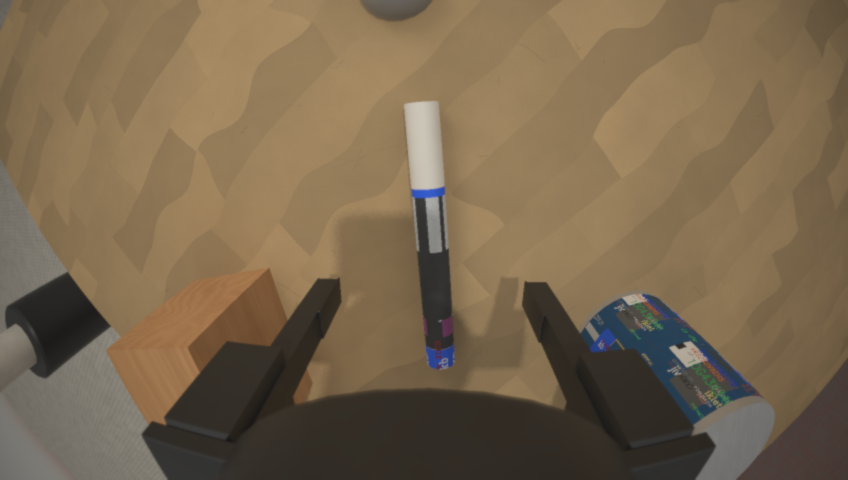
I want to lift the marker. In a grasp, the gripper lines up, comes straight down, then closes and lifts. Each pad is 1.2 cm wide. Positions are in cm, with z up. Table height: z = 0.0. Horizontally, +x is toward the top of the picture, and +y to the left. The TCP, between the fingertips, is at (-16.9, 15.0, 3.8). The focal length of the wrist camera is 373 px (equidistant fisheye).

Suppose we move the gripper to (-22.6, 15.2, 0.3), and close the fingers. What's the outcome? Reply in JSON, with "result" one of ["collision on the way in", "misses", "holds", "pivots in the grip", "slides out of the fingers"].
{"result": "holds"}

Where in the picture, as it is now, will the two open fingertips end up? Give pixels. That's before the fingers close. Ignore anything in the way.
(360, 350) and (497, 353)

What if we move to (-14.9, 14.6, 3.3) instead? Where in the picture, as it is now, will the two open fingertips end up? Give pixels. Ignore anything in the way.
(348, 243) and (534, 246)

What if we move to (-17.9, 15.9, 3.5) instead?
(326, 306) and (502, 310)

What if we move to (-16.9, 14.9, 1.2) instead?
(354, 268) and (514, 270)
